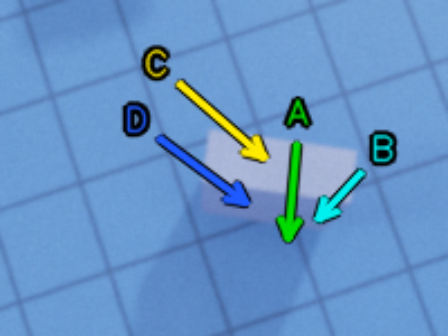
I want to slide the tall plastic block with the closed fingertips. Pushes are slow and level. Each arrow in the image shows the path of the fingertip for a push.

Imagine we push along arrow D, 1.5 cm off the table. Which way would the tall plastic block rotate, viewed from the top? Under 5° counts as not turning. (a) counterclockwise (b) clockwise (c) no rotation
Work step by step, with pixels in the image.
The push goes from (160, 138) to (245, 202).
In the image, it goes mostly right.
The center of mass is at (271, 184). Projected to the push's height, it's at (266, 195).
The push's line passes below the center of mass.
Pushing right, below the center of mass, turns it counterclockwise.
Answer: a
